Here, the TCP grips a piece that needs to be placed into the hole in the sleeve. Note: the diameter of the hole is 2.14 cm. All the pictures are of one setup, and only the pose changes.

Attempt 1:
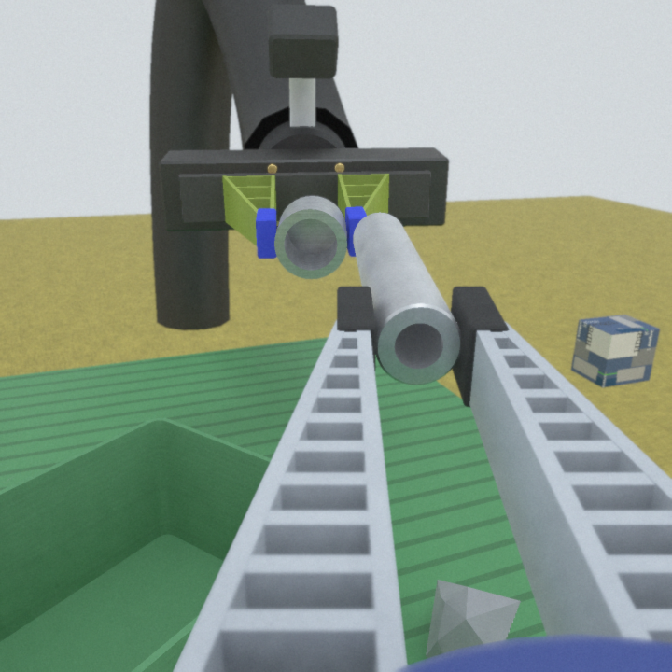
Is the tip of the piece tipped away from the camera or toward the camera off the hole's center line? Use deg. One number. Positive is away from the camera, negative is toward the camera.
4

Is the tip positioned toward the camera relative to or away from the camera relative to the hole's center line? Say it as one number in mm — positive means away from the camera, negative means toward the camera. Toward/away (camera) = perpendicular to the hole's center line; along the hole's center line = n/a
-2.8

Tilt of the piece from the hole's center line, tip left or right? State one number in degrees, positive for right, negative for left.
-1
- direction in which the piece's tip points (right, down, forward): [-0.02, -0.36, 0.93]
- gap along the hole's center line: 3.6 mm

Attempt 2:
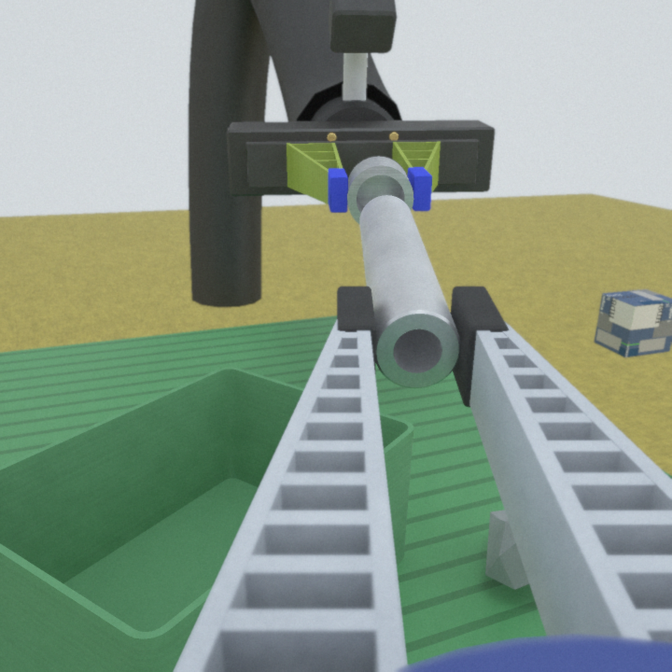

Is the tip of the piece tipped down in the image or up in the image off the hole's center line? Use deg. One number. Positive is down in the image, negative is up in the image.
0

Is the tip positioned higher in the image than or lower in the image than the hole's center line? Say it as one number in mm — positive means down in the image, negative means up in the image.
0.0

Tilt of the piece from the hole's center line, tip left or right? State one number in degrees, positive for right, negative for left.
0
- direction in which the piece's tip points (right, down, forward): [0.00, -0.42, 0.91]

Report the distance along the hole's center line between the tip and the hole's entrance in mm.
Can't tell exactly from nearly end-on: roughly 21 to 52 mm. A look from the side would help.
